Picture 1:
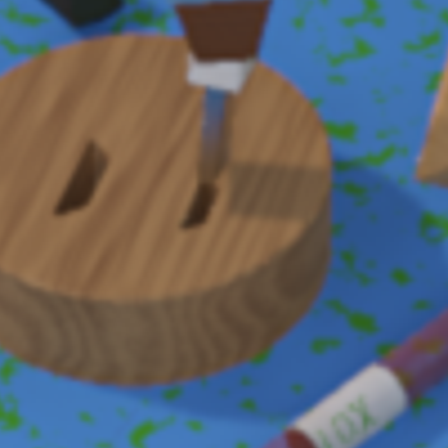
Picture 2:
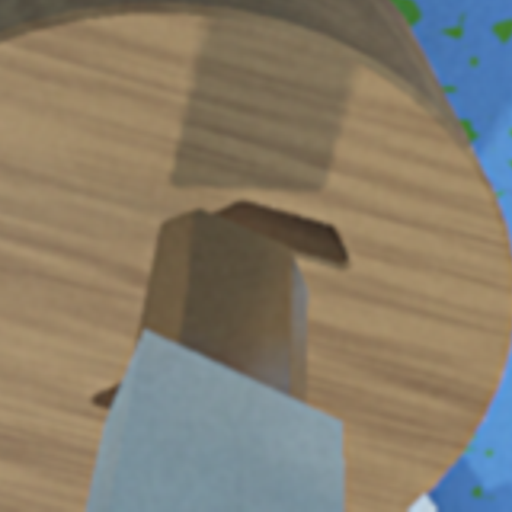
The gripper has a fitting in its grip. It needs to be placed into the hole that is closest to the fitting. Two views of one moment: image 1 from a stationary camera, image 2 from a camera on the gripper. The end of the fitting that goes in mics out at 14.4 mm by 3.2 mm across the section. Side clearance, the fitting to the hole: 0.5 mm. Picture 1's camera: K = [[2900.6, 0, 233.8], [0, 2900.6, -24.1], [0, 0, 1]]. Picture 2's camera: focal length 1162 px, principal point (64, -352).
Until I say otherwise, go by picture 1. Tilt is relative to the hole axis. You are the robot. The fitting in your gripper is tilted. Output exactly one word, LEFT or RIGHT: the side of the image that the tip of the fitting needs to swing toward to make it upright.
RIGHT
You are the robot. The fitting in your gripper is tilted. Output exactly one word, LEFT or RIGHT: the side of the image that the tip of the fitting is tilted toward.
LEFT
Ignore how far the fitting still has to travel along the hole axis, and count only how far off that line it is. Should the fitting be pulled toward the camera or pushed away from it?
pulled
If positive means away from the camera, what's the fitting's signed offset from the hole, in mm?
+5 mm
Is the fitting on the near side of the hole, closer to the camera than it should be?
No
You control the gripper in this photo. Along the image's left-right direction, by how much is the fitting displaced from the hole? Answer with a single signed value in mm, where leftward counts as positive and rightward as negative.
-2 mm
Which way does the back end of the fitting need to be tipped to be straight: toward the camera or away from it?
The back end needs to be tipped toward the camera.
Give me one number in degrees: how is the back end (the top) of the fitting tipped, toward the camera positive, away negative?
-13°
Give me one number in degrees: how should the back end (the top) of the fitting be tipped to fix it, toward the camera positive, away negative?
+13°
